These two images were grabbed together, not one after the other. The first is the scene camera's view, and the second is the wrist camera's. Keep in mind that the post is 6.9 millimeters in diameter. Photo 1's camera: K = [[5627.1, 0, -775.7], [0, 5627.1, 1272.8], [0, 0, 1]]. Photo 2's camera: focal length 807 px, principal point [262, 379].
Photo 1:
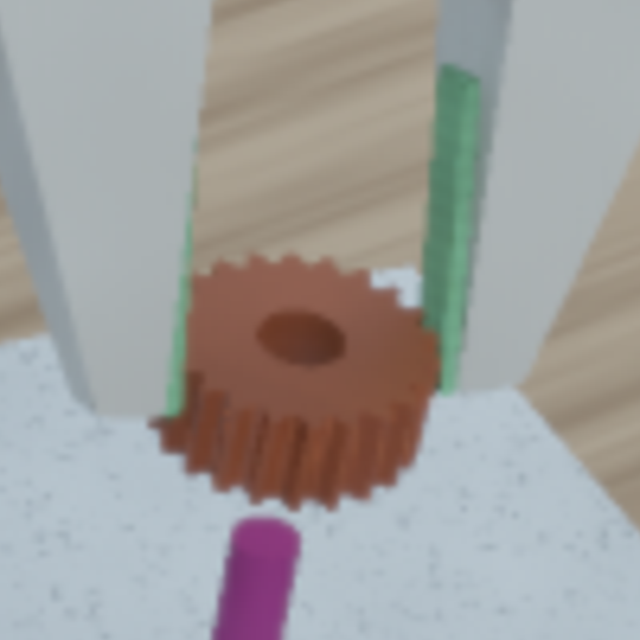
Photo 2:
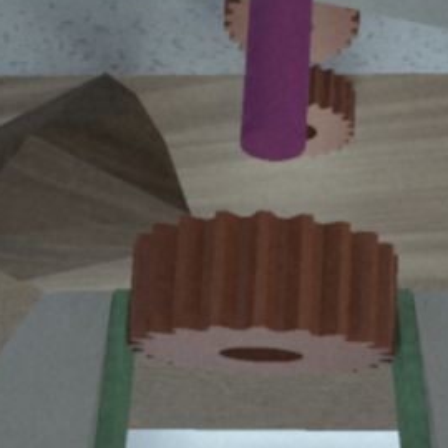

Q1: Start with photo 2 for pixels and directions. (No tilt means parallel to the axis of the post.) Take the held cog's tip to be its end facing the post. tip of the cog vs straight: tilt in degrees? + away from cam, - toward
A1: -4°
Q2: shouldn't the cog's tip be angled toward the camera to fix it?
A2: no
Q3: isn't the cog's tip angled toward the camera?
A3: yes
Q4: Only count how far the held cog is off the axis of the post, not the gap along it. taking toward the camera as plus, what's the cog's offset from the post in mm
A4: +1 mm
